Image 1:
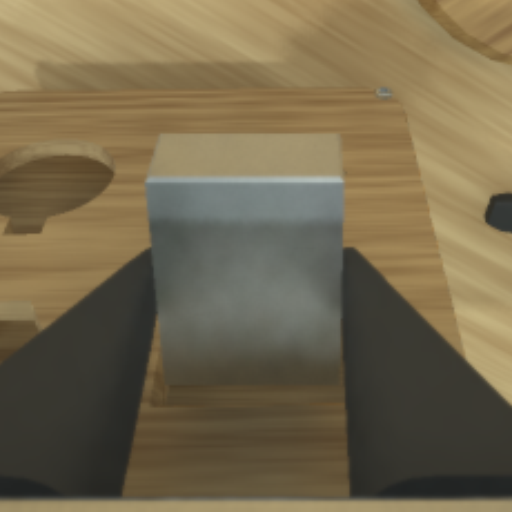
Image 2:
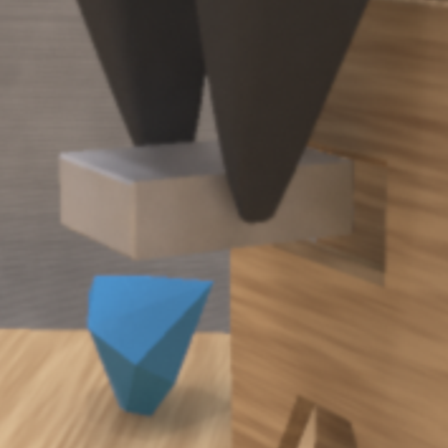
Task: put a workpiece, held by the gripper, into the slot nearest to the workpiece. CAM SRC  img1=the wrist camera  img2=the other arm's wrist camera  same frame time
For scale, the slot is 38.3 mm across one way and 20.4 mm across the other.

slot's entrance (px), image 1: (265, 352)
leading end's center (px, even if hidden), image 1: (254, 357)
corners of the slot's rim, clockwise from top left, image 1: (175, 315), (357, 312), (366, 394), (161, 398)
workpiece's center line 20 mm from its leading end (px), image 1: (251, 275)
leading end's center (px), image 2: (310, 183)
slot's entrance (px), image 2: (325, 206)
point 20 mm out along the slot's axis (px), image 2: (237, 215)
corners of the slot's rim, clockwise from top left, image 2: (276, 142), (381, 169), (379, 275), (276, 239)
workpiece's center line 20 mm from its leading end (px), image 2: (220, 192)
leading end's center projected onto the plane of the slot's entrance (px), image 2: (331, 181)
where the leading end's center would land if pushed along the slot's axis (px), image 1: (255, 375)
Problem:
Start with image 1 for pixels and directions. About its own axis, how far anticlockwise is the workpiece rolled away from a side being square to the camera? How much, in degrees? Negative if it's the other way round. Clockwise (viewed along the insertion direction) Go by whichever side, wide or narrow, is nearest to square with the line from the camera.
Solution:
-5
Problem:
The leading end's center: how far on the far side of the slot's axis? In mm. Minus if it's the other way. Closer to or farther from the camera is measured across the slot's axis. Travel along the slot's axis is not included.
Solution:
-5.2
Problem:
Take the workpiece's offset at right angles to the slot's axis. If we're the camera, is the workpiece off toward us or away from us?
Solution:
toward us
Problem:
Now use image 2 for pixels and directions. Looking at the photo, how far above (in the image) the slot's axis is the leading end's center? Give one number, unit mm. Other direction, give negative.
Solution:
+4.8
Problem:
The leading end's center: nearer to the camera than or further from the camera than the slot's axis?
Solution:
nearer
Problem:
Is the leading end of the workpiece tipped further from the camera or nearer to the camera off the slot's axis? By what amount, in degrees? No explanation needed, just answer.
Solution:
0 deg
